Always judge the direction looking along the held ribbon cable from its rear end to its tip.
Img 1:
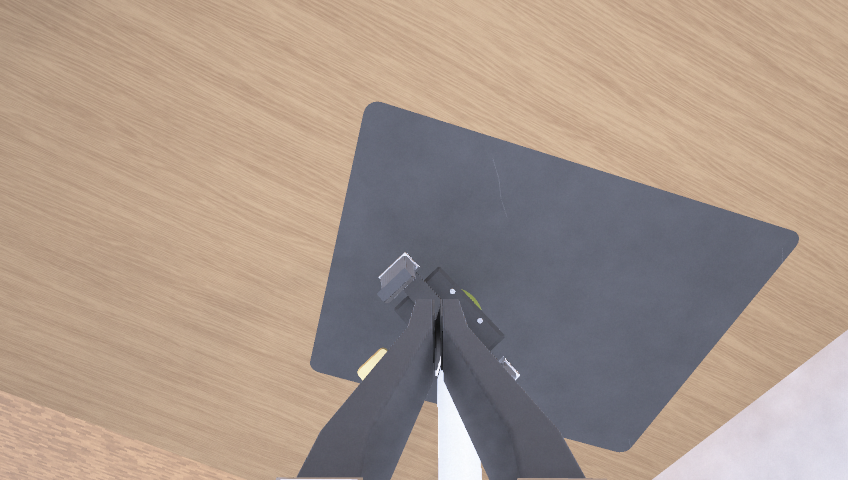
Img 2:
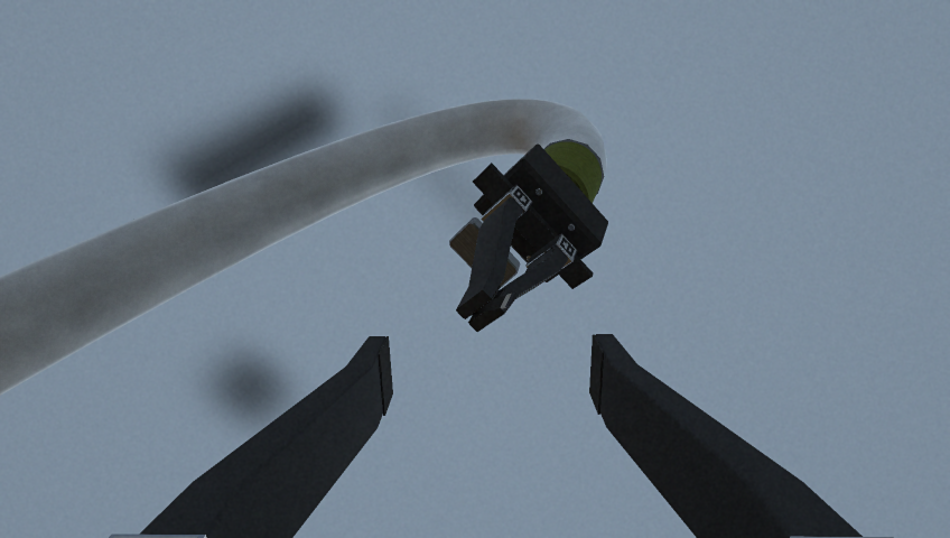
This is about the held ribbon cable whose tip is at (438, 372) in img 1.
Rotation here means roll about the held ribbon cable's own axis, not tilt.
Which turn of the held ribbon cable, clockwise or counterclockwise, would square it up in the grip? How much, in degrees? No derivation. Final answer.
15° counterclockwise

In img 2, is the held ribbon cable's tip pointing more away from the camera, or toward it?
toward

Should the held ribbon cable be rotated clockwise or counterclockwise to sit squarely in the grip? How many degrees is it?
15° counterclockwise
